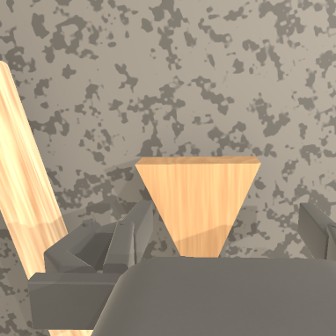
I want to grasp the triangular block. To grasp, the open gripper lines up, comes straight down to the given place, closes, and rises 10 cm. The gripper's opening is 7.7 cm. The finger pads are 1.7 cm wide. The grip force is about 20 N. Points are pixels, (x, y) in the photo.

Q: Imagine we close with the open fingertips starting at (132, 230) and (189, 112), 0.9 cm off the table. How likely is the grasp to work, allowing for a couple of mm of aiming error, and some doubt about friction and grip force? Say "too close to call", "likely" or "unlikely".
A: too close to call
